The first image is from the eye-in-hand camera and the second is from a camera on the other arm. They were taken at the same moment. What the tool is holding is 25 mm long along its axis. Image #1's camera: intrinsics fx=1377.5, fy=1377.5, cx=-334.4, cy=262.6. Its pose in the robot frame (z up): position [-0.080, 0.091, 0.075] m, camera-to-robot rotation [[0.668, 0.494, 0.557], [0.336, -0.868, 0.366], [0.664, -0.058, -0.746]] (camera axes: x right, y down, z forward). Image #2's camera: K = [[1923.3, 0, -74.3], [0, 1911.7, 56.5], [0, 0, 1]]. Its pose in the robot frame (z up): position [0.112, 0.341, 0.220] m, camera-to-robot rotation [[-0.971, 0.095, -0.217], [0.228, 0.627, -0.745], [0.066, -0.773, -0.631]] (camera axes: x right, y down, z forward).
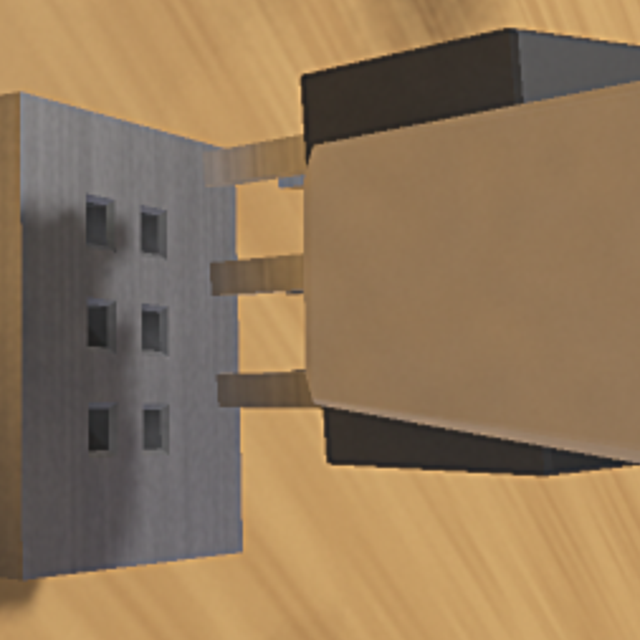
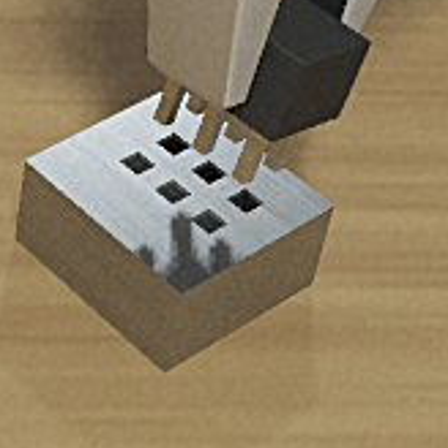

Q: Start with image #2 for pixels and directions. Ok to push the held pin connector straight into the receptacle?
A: No. Swing the held pin connector's tail end 8 degrees left and 11 degrees closer to the camera, pivoting on its leading end. Roll it 3 degrees clockwise, as seen from its tail end. Shift the held pin connector 0.3 cm left and 0.2 cm farther from the camera. Then slide it straight in.
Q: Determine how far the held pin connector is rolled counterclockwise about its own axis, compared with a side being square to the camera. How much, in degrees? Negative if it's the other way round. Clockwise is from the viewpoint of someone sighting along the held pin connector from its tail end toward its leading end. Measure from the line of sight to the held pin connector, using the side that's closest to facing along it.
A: -28
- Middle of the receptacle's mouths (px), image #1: x=129, y=328
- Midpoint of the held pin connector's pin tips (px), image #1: x=259, y=279
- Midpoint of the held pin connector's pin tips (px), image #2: x=217, y=143
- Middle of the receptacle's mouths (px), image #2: x=191, y=182
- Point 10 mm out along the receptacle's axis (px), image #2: x=201, y=134
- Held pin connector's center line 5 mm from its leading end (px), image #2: x=228, y=116
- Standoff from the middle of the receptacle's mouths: 1.1 cm
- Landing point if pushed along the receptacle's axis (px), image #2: x=206, y=194
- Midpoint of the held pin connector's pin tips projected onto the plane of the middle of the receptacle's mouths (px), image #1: x=128, y=285
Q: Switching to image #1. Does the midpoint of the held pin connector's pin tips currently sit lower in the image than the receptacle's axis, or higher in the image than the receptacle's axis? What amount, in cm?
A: 0.3 cm higher
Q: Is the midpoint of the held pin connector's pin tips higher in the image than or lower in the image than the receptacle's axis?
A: Higher
